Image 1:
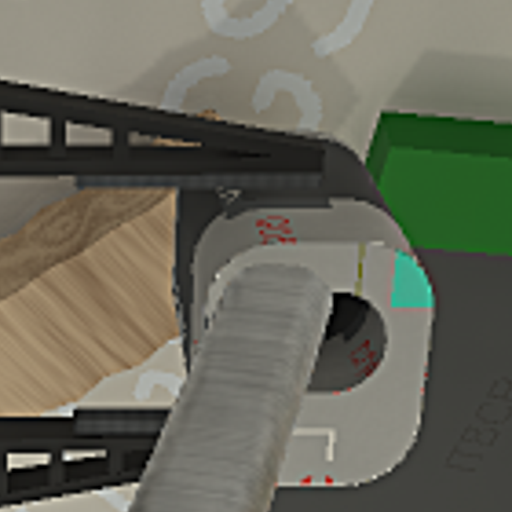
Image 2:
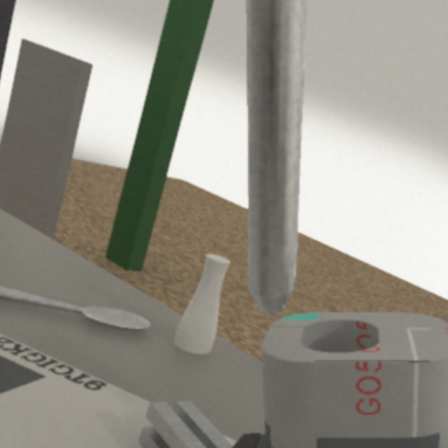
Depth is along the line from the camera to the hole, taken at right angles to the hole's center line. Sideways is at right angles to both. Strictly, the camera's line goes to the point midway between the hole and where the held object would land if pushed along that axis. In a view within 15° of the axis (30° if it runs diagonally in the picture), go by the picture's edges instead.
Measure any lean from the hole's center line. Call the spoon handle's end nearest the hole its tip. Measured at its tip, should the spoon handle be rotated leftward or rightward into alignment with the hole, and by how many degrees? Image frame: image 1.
Leftward, 16.6°

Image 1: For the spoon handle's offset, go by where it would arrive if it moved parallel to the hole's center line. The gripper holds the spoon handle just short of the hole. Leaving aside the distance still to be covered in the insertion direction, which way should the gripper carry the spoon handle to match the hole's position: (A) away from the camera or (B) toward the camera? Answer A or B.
A
